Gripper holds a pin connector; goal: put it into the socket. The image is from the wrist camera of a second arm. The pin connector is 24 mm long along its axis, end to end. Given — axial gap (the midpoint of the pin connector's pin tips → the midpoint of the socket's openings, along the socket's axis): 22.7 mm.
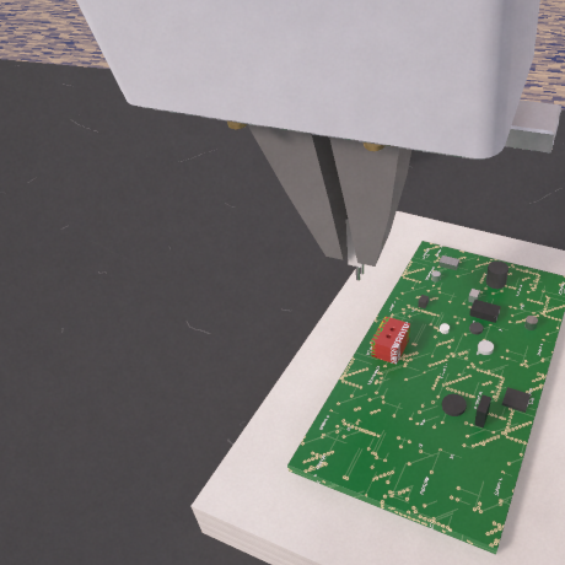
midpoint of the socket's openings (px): (390, 332)
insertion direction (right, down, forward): [0.02, 0.76, 0.65]
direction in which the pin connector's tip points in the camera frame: [0.01, 0.82, 0.57]
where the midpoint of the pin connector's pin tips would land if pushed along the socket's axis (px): (362, 325)

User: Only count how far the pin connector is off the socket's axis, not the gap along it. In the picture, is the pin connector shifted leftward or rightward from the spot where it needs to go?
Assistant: It's shifted leftward.

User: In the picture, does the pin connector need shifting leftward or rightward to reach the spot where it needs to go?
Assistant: It needs shifting rightward.

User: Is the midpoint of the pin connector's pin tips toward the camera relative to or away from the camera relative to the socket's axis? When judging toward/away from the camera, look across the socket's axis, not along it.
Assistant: away

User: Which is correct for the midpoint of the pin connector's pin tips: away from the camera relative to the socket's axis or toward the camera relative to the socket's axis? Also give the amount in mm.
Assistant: away, 3.9 mm

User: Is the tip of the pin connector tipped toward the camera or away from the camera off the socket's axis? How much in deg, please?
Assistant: Can't tell exactly from this view: somewhere between 17° toward and 11° away. I'd look again from closer, or from another side.

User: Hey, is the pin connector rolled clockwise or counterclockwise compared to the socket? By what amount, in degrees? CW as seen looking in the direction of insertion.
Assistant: Hard to tell from this view: somewhere between 1° clockwise and 27° counterclockwise. I'd look again from closer, or from another side.

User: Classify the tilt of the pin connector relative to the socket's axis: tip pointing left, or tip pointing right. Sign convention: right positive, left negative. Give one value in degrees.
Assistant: 0

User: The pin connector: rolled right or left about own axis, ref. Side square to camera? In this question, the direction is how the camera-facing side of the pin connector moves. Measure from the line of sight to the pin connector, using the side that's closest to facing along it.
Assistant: left
